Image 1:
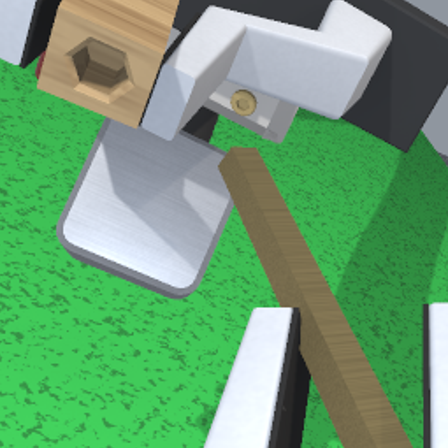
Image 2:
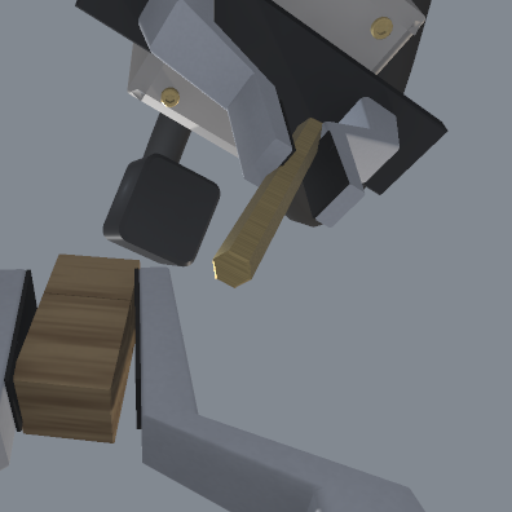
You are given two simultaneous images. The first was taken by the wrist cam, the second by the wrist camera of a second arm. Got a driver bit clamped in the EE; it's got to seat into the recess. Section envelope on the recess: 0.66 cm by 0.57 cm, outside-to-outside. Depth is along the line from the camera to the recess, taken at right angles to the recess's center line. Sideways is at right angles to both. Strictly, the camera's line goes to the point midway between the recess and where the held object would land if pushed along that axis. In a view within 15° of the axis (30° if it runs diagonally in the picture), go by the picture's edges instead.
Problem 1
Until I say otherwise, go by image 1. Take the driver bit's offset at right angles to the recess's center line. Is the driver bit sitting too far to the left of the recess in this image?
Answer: No
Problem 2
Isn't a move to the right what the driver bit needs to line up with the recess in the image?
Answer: No
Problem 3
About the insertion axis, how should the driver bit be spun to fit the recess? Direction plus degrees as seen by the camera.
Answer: CW 16°
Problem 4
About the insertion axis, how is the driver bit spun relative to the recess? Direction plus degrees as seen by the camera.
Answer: CCW 16°
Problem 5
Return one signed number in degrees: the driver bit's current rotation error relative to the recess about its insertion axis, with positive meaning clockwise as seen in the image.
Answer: -16
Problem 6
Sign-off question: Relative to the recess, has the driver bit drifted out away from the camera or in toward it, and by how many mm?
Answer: Out away from the camera, 5.7 mm
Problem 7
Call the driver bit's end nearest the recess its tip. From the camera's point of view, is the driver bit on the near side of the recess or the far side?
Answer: The far side.
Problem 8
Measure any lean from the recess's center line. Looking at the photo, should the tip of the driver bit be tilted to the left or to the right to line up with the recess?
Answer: To the right.
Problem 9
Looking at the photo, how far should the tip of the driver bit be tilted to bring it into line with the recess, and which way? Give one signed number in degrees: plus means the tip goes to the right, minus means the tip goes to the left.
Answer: 16°
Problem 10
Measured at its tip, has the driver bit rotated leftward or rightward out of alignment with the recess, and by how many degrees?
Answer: Leftward, 16°
